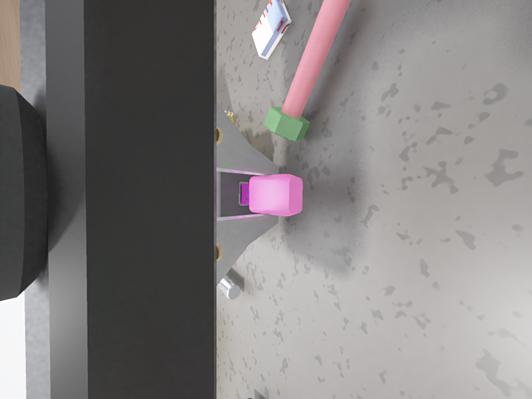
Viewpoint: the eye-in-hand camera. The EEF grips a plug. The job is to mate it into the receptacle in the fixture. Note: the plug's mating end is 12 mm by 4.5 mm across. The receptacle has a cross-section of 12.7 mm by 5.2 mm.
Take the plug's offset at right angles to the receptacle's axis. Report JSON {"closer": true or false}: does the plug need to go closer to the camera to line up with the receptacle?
{"closer": false}

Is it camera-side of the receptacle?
Yes.

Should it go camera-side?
No.
